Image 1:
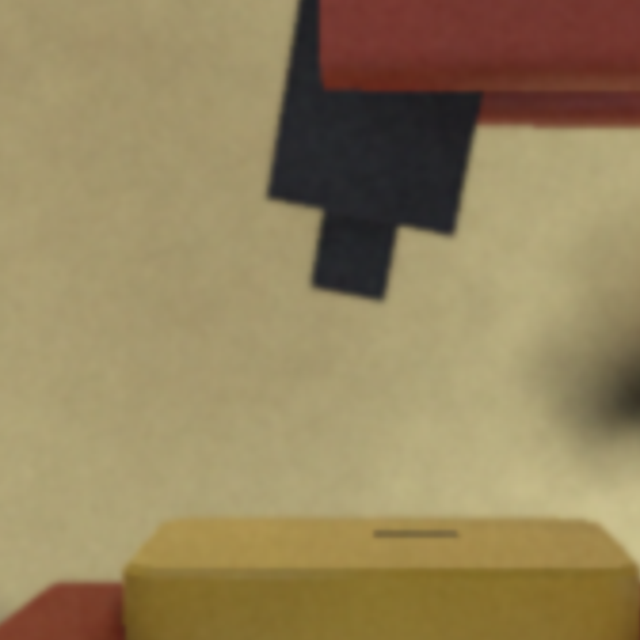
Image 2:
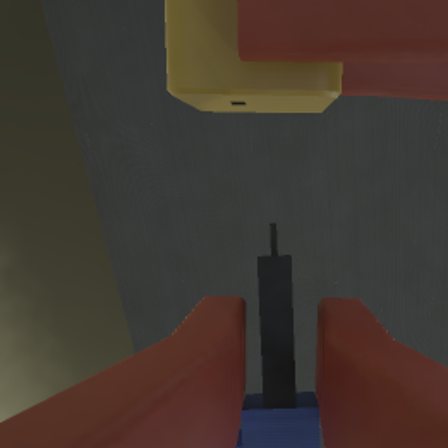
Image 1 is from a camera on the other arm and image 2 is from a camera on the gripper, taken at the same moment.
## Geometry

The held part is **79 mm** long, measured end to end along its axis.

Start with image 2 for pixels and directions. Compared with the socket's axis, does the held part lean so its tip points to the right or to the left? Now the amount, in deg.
3° left
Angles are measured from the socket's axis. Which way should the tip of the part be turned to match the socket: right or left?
Right
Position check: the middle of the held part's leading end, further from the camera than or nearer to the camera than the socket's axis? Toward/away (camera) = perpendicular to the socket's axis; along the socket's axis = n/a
further
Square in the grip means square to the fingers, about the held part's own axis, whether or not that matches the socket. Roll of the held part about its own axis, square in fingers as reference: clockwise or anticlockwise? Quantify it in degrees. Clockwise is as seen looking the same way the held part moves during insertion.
0°
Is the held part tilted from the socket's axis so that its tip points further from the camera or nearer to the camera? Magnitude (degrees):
11° further
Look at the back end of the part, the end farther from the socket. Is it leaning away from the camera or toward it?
Toward it
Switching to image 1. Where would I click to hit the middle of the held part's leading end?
(347, 295)
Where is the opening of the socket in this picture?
(416, 533)
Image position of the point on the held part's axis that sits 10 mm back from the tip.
(372, 154)
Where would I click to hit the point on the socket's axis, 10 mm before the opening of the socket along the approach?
(417, 410)
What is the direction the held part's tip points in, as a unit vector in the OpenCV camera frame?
[-0.19, 0.93, 0.31]
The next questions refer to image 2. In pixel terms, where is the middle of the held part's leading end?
(273, 224)
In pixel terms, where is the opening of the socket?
(238, 103)
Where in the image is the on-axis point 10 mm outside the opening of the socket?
(238, 170)
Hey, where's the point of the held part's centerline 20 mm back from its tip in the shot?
(277, 339)
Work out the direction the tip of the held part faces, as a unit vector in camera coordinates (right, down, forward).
[-0.04, -0.99, -0.11]
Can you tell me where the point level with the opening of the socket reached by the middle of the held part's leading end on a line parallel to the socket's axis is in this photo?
(275, 106)
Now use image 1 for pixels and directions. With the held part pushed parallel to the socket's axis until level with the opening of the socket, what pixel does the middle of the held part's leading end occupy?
(348, 546)
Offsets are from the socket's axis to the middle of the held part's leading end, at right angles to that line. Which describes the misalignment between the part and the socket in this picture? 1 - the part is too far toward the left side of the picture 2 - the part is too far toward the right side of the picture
1
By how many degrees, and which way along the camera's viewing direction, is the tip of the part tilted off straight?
3° away from the camera
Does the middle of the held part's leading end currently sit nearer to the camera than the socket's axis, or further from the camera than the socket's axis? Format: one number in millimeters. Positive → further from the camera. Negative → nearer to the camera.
-6
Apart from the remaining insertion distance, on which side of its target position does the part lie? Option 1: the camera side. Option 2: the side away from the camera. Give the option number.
1
